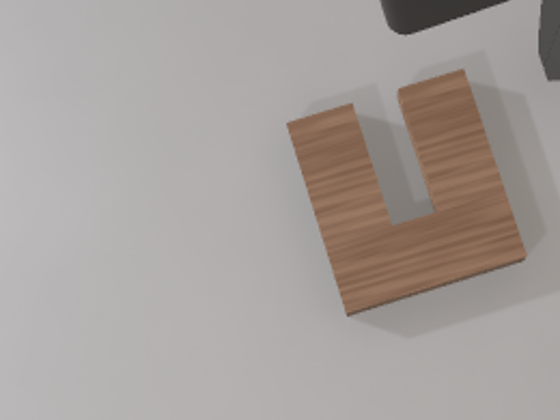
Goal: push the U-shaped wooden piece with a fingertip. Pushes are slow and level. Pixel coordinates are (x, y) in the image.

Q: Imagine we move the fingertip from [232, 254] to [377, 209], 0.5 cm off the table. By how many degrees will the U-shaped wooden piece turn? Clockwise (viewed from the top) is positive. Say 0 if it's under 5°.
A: 0
